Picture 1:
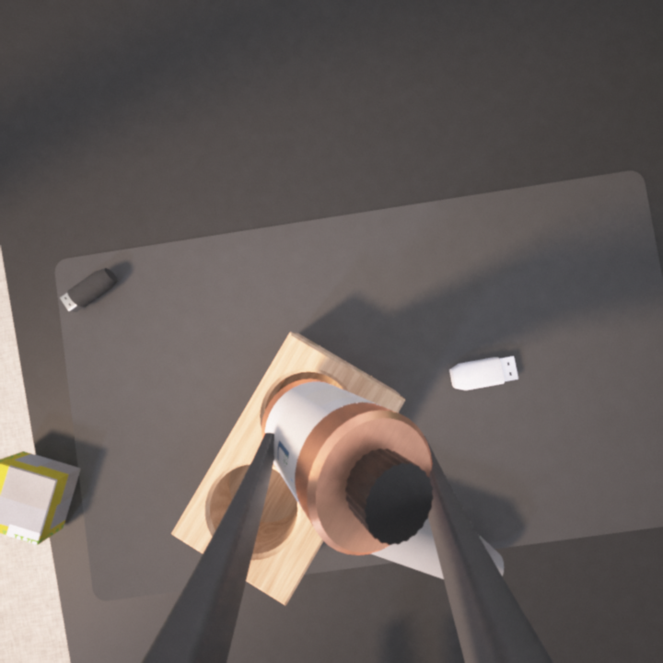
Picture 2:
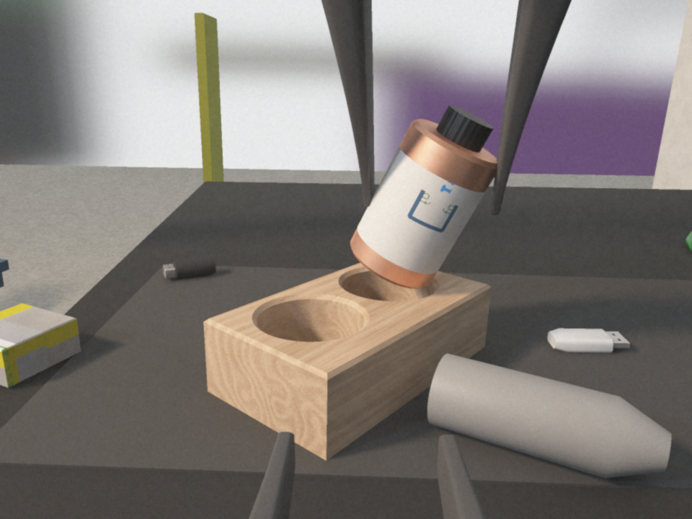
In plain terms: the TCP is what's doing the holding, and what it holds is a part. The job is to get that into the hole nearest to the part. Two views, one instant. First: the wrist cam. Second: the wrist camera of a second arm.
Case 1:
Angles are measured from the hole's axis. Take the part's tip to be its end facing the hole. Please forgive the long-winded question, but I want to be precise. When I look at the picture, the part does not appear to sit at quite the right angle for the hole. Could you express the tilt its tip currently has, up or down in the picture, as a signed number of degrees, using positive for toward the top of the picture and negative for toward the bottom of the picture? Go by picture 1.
+3°

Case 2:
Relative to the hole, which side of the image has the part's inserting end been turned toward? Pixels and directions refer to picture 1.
Left

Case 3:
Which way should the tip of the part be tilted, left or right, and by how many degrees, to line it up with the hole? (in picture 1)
Right, 25 degrees

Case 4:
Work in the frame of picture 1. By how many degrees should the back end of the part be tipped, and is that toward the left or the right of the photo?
25°, toward the left.

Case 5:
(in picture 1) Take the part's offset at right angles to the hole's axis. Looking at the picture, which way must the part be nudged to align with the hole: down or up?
Up

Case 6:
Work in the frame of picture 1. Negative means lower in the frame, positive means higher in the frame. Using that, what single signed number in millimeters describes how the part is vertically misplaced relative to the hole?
-1 mm

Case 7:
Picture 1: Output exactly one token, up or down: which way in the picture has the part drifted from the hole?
down
